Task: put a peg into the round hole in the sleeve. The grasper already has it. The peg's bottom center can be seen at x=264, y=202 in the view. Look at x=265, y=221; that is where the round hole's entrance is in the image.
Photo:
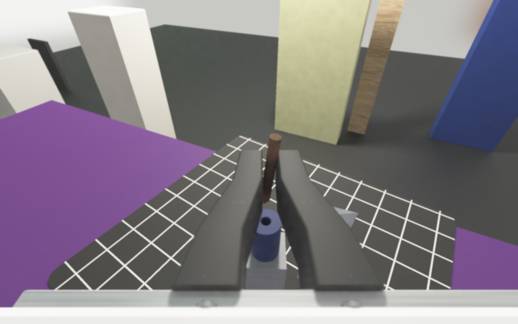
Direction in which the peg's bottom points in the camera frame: [-0.10, 0.77, 0.63]
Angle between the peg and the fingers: 90 degrees
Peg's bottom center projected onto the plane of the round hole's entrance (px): x=264, y=216
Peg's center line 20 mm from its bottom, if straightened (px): x=265, y=172
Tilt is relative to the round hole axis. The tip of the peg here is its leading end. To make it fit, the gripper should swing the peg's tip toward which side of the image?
Right
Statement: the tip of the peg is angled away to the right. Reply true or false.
false
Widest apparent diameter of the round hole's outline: 10 px
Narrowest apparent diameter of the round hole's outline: 8 px
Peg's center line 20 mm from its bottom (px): x=269, y=172
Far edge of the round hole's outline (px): x=265, y=217
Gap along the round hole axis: 11.2 mm
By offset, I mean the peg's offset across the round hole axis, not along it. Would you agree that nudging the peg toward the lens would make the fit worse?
No
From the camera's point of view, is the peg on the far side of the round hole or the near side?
The far side
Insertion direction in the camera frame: [0.00, 0.78, 0.62]
